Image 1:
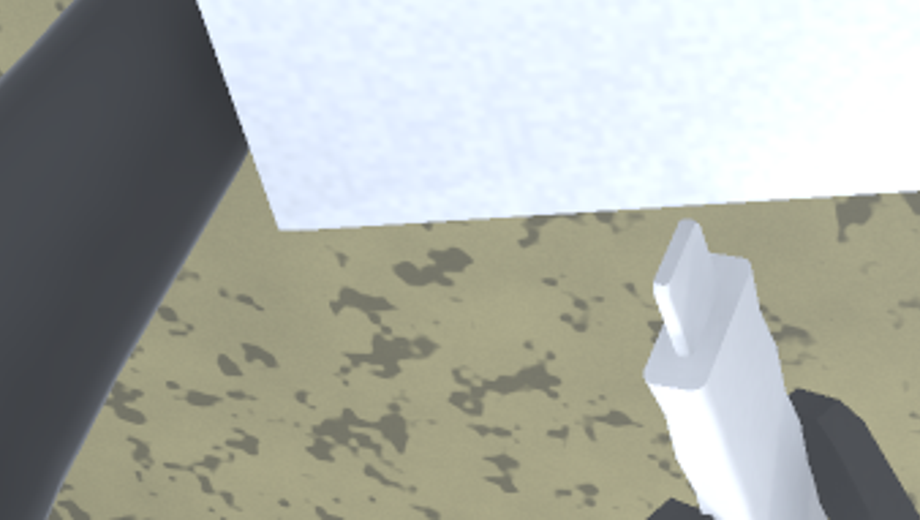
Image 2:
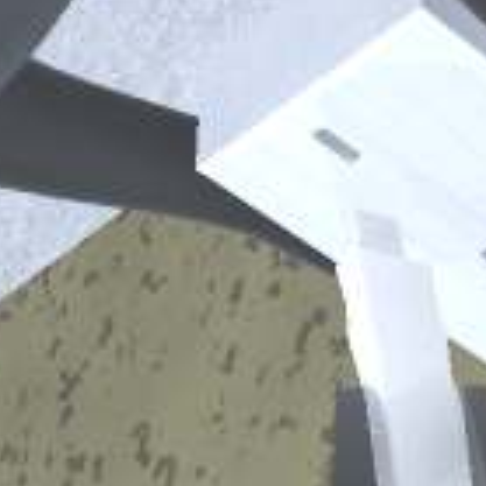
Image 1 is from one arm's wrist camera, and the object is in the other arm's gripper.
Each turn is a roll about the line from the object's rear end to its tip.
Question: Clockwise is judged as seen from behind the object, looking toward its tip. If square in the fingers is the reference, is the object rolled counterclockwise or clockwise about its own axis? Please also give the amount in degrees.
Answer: clockwise, 28°

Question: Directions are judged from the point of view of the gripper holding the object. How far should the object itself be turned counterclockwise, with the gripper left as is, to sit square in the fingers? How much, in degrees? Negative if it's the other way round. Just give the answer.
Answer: 28

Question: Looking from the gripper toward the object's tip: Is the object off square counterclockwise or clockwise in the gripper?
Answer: clockwise
